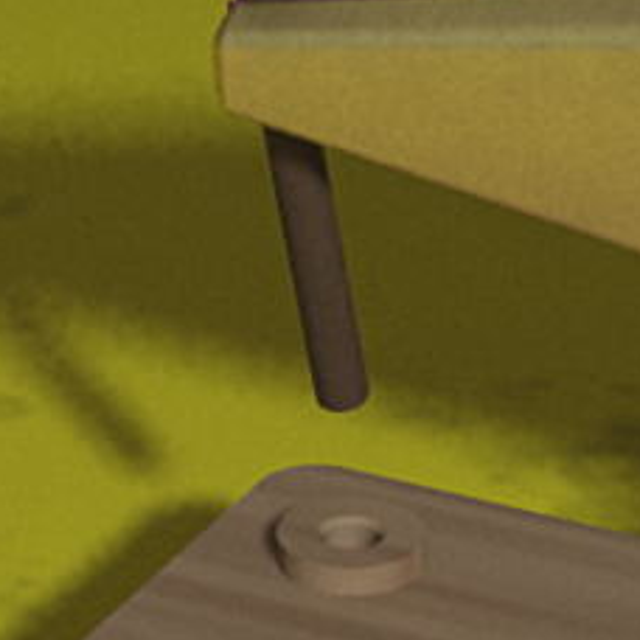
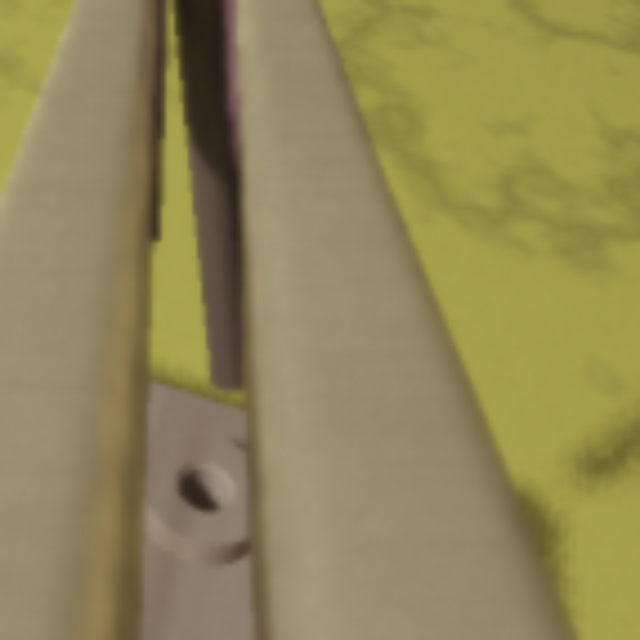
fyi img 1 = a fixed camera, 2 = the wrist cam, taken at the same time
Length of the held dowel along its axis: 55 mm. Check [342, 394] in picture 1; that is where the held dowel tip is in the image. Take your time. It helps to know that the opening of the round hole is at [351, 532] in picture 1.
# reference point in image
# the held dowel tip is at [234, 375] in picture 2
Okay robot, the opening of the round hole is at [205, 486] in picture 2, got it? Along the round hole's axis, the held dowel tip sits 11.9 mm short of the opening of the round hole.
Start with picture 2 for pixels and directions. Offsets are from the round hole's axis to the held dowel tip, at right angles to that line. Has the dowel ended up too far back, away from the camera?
Yes
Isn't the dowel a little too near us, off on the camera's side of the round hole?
No
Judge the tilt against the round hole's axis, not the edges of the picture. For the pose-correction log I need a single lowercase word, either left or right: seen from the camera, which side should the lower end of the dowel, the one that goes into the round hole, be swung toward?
left
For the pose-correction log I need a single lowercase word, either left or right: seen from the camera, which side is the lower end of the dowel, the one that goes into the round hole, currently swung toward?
right
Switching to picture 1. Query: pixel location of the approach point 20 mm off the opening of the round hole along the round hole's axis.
[352, 297]
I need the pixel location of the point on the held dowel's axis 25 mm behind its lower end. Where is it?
[293, 141]
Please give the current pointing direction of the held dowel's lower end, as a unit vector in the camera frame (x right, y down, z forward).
[0.10, 0.72, 0.68]
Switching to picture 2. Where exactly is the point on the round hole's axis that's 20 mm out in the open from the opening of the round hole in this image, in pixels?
[259, 306]
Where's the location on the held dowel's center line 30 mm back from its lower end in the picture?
[204, 57]
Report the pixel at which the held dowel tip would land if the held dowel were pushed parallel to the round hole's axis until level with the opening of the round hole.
[203, 479]
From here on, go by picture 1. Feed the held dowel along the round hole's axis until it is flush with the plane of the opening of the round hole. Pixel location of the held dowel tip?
[342, 532]
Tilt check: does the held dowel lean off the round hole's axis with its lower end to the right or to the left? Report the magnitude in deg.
right, 8°
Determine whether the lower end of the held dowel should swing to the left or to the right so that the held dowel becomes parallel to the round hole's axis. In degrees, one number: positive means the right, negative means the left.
-8
